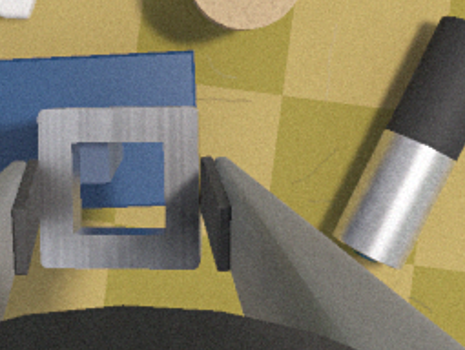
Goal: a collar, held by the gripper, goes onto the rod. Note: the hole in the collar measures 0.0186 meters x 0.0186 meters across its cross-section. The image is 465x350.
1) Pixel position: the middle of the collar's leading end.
(123, 183)
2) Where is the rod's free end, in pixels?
(75, 151)
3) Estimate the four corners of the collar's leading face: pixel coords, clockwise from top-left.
(47, 108), (199, 105), (202, 260), (50, 258)
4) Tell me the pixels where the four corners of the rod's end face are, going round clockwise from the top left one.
(42, 120), (106, 117), (109, 182), (45, 185)
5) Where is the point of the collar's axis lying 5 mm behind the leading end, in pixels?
(120, 186)
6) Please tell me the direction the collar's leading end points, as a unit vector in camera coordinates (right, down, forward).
[0.14, -0.02, 0.99]
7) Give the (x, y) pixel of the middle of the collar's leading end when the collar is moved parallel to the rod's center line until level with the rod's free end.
(124, 180)
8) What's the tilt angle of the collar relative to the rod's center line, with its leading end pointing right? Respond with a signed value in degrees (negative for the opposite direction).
5
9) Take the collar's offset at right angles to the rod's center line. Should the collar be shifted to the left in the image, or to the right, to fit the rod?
It should be shifted to the left.
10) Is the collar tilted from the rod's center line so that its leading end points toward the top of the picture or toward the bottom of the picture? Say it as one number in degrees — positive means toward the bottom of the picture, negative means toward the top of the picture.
0
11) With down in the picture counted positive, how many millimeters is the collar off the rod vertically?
6.3 mm
